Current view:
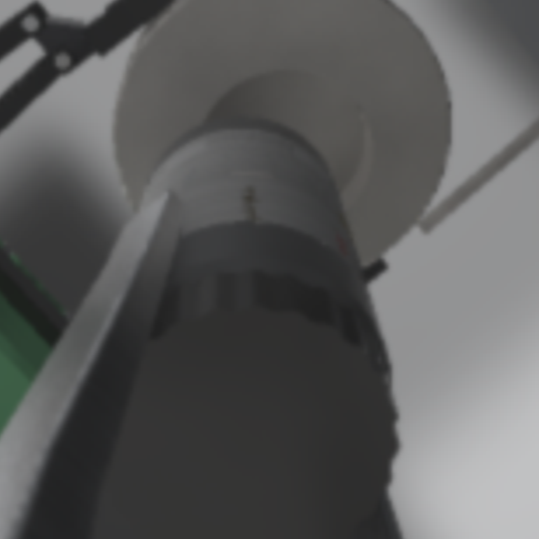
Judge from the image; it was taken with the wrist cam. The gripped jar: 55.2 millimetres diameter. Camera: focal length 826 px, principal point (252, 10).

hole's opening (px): (284, 155)

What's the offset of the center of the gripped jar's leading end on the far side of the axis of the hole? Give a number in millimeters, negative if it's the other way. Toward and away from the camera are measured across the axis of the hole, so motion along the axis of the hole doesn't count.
+1
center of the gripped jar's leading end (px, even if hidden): (240, 206)
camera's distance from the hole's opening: 26.6 cm
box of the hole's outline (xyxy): [195, 70, 372, 237]
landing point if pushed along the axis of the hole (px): (236, 167)
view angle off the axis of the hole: 23°

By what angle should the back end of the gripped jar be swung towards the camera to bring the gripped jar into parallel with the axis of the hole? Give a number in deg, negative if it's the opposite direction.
-1
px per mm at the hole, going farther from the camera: 3.0
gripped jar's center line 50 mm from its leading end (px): (244, 303)

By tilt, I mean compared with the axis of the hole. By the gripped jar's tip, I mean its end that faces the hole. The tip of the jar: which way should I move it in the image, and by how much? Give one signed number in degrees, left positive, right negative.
2°

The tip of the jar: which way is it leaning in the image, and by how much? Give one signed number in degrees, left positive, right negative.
-2°
